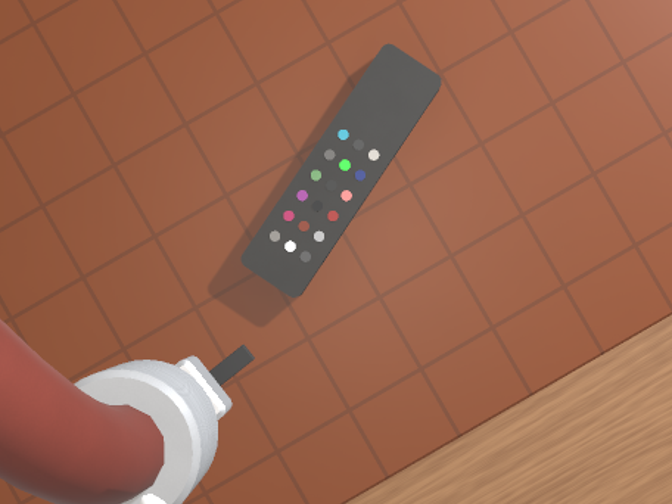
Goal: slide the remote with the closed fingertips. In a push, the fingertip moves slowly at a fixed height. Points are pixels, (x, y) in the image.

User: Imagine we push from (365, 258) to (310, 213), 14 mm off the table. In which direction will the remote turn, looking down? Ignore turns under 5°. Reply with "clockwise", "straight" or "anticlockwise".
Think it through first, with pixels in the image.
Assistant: In the image, it goes mostly left.
The center of mass is at (341, 171).
The push's line passes below the center of mass.
Pushing left, below the center of mass, turns it clockwise.
Answer: clockwise
